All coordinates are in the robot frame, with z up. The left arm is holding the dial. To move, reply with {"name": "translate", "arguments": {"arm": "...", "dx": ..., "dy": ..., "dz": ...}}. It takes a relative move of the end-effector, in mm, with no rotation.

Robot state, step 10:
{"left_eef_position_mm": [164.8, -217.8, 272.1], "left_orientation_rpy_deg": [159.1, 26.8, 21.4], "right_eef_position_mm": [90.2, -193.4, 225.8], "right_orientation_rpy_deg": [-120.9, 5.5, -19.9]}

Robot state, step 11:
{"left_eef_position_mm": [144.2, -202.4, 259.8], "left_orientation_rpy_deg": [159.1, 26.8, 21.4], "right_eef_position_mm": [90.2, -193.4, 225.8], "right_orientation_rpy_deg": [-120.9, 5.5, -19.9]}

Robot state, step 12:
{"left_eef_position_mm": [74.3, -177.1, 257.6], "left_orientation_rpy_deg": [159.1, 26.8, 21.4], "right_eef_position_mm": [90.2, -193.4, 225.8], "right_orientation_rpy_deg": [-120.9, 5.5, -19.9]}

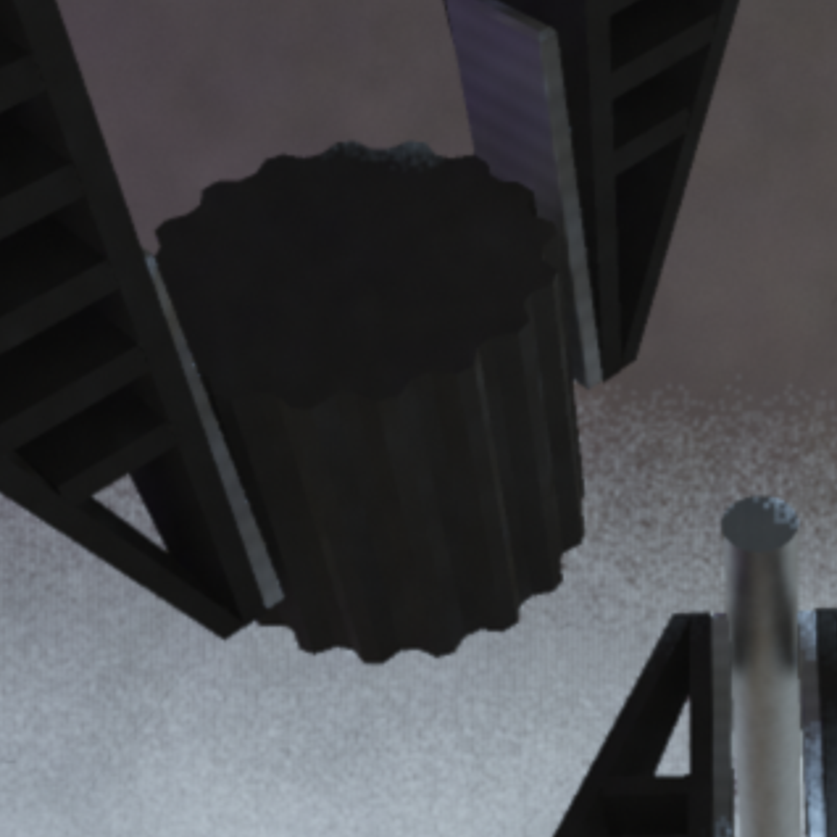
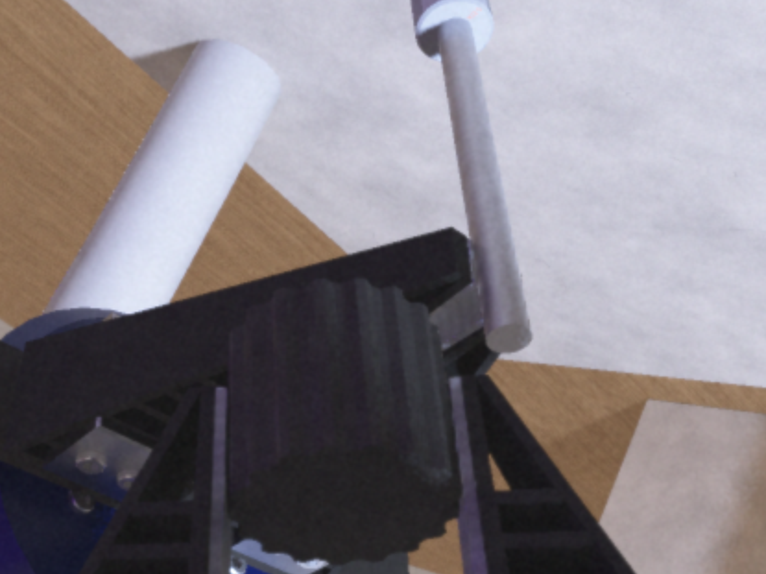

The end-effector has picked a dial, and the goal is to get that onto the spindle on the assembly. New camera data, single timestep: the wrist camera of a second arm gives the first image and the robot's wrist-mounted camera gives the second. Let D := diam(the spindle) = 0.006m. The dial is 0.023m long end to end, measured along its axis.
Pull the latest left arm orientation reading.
[159.1, 26.8, 21.4]

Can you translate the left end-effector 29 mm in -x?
{"name": "translate", "arguments": {"arm": "left", "dx": -29.0, "dy": 0.0, "dz": 0.0}}
